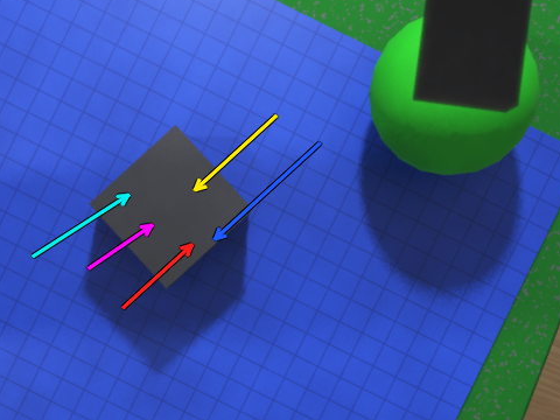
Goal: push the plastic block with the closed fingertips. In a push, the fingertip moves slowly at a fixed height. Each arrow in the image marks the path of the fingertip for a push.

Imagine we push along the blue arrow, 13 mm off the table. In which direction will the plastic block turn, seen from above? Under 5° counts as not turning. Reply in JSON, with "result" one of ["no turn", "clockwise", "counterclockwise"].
{"result": "clockwise"}
